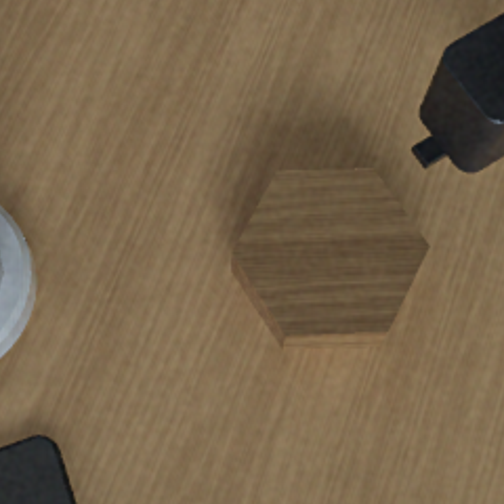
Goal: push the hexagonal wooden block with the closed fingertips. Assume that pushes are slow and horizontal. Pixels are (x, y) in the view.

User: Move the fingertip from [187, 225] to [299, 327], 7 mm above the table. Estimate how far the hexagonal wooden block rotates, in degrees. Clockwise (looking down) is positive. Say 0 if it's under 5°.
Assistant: -46
